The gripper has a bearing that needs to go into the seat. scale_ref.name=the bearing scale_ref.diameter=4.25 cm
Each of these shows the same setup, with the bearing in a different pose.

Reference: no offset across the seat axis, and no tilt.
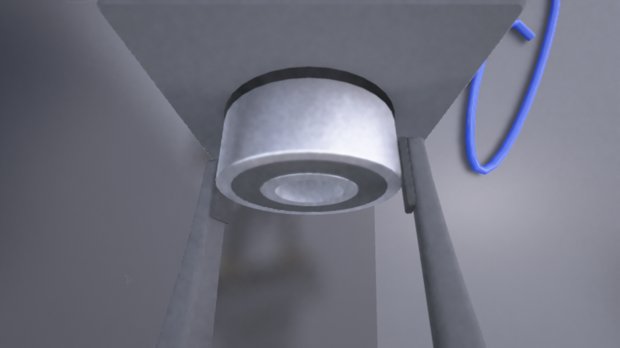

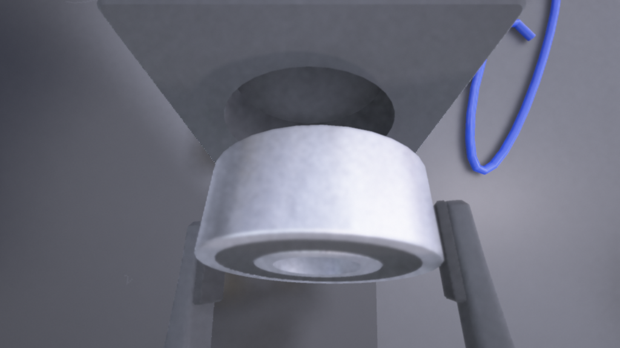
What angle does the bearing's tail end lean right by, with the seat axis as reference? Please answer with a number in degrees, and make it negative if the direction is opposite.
-2

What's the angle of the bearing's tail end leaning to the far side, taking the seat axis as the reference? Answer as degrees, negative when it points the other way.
-6

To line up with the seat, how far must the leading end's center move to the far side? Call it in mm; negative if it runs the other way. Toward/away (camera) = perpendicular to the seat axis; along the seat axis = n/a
7.4
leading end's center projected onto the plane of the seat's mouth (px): (317, 110)
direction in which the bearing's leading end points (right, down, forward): [0.03, -0.87, 0.49]
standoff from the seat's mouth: 20.0 mm

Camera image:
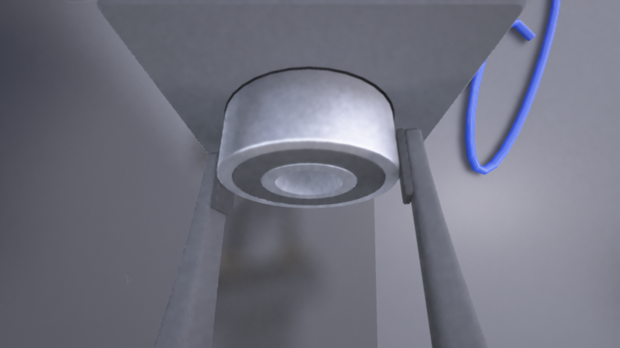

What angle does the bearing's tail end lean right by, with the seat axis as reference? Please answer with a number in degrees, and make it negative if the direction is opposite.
0

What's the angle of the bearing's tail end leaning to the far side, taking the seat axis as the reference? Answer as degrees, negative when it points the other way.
0

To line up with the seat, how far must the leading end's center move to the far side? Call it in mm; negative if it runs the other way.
-0.2
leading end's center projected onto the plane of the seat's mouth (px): (309, 128)
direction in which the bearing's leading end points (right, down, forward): [0.00, -0.92, 0.40]
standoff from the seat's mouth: 0.2 mm

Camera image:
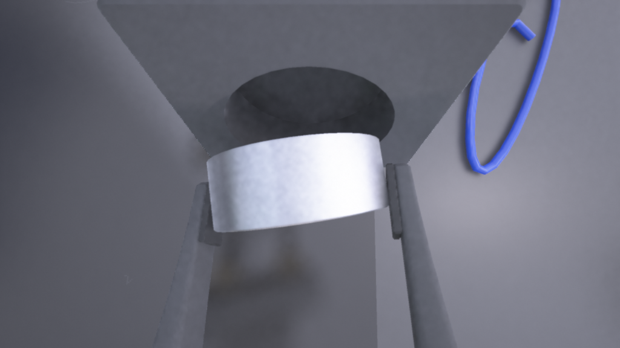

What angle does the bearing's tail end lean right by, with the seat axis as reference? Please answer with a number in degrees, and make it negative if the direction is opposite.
9

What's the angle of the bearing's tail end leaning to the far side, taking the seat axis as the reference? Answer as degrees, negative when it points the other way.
18

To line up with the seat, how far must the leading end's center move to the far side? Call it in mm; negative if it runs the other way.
-1.3
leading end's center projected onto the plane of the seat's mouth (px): (295, 130)
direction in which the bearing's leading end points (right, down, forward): [-0.14, -0.99, 0.09]
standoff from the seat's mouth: 7.6 mm

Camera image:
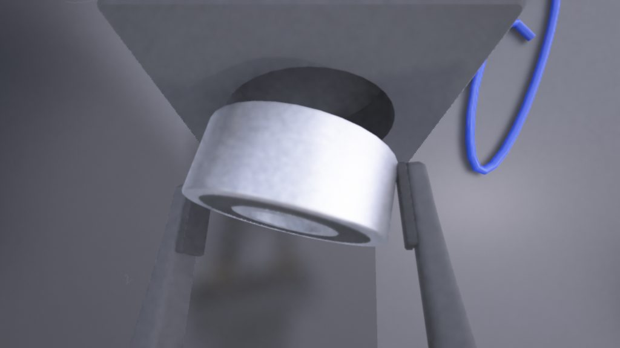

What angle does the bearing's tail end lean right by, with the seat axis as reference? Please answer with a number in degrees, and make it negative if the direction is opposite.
-13

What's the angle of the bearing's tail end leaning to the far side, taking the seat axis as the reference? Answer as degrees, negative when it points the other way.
4

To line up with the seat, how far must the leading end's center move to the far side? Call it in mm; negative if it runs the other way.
5.1
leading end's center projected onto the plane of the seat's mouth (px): (302, 116)
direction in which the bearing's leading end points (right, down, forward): [0.22, -0.92, 0.32]
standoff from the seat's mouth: 11.0 mm

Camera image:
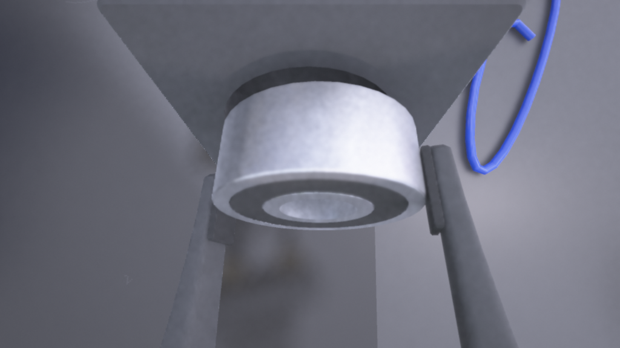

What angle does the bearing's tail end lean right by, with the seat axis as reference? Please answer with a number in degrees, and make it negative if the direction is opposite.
-1

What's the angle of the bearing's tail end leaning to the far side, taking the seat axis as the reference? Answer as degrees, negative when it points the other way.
0

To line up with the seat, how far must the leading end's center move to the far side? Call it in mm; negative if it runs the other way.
5.9
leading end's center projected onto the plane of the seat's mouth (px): (318, 114)
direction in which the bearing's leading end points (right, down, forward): [0.02, -0.92, 0.39]
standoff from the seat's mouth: 8.4 mm

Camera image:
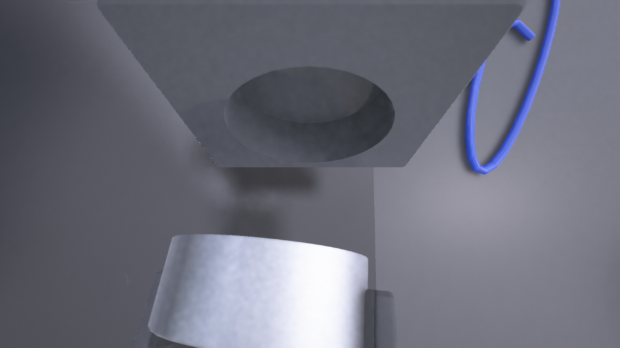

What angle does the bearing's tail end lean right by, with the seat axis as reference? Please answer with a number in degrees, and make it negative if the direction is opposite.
-5

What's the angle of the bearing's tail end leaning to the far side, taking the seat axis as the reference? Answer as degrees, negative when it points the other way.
2

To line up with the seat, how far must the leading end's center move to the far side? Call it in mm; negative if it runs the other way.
-3.5
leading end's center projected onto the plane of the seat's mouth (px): (279, 133)
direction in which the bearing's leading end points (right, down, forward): [0.09, -0.92, 0.37]
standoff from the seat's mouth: 31.3 mm

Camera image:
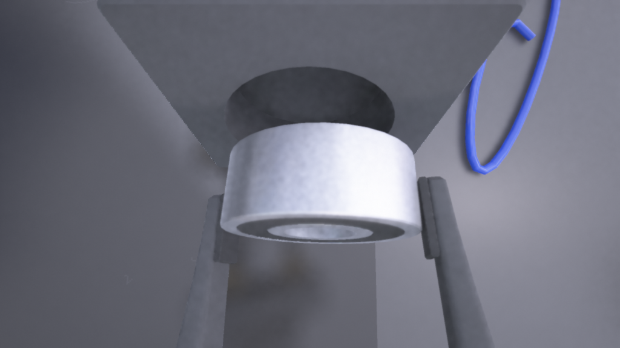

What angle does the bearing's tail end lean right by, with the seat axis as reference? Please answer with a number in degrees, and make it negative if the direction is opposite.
-2

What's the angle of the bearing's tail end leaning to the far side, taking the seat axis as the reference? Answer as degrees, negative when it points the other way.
3

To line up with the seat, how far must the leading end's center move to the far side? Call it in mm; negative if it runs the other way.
1.2
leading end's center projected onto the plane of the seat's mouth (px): (320, 125)
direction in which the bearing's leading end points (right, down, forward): [0.03, -0.94, 0.35]
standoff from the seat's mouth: 12.2 mm
